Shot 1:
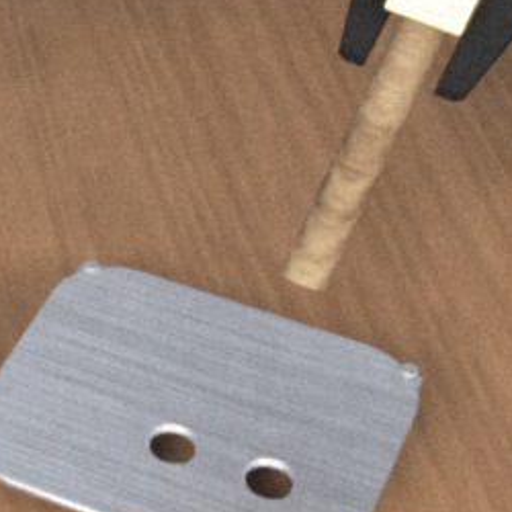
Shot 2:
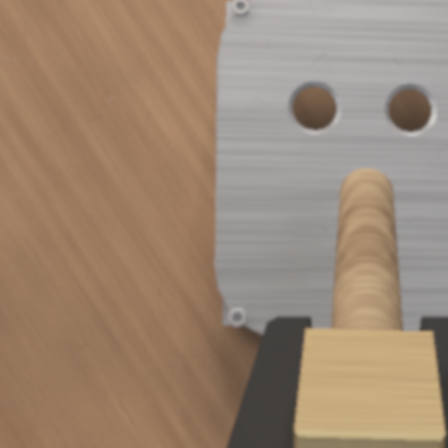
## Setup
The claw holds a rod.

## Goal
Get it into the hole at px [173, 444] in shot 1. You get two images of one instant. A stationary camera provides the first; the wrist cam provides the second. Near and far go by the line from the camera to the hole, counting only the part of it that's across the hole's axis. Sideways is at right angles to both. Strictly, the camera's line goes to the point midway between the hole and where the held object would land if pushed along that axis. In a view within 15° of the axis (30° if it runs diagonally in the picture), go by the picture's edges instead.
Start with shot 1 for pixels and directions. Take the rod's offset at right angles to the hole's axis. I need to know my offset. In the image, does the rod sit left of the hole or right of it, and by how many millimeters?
Right of it, 19.5 mm
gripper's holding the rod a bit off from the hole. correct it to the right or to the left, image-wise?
to the left
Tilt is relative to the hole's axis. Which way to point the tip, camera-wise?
Away from the camera.
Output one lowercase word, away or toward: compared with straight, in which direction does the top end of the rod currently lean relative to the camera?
away
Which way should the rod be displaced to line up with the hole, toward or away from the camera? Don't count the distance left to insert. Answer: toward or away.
toward
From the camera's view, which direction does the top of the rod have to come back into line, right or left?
Left
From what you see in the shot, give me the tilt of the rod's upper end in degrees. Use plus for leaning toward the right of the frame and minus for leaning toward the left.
11°
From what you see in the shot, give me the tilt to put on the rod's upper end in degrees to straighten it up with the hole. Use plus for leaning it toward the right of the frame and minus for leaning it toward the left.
-11°
